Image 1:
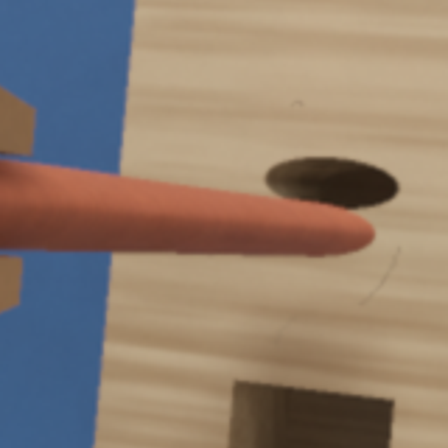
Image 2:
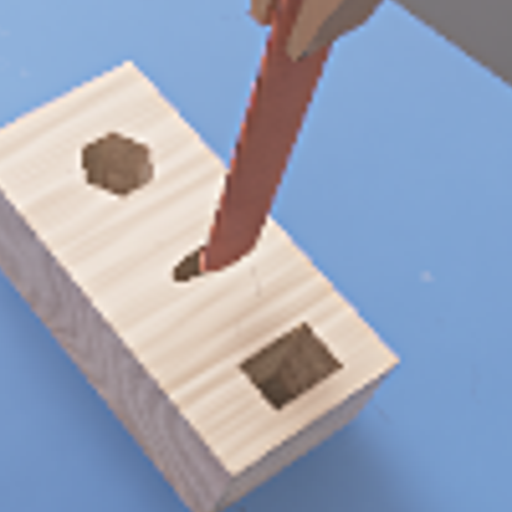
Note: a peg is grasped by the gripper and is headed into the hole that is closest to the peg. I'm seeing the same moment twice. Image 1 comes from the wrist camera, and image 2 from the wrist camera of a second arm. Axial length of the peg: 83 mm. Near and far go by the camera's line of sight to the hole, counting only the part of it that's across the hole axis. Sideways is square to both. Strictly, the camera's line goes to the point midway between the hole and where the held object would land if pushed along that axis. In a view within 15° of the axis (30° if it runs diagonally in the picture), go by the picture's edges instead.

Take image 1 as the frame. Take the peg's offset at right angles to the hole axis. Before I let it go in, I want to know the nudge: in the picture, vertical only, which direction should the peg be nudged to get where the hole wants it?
Up
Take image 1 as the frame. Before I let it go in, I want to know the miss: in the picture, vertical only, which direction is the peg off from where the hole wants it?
Down
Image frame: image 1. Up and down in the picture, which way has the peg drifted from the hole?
Down
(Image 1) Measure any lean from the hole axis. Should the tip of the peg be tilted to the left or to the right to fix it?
The tip should be tilted to the left.
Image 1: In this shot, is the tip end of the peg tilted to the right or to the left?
It's tilted to the right.
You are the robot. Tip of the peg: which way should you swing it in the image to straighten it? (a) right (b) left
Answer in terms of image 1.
b
